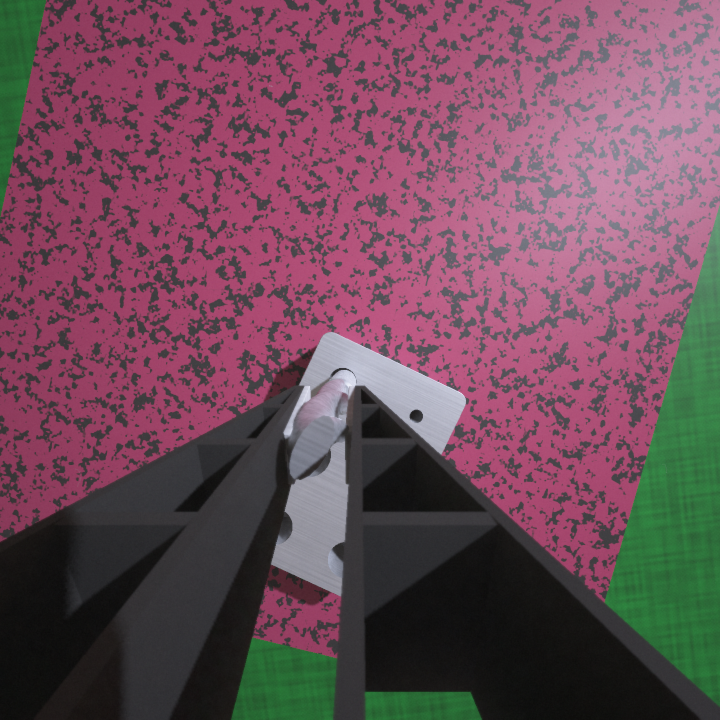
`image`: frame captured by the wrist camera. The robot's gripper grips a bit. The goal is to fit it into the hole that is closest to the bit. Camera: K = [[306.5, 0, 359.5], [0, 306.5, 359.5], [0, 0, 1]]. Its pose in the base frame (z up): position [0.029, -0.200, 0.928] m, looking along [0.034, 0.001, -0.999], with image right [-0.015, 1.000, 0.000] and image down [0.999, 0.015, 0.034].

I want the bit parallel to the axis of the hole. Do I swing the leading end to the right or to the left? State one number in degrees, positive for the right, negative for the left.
0

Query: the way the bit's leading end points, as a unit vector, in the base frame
[0.00, 0.00, -1.00]

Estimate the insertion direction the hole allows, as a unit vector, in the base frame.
[0.00, 0.00, -1.00]

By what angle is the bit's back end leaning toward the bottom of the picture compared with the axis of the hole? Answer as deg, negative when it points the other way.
0

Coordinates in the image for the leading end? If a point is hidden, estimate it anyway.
[344, 381]

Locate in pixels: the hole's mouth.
[342, 381]

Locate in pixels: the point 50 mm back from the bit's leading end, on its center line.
[337, 395]

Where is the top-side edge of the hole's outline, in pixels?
[342, 367]

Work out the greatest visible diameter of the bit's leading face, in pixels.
19 px

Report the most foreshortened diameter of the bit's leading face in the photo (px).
19 px

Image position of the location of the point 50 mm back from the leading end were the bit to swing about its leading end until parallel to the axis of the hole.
[337, 395]

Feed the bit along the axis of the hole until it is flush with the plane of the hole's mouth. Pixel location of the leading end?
[344, 381]
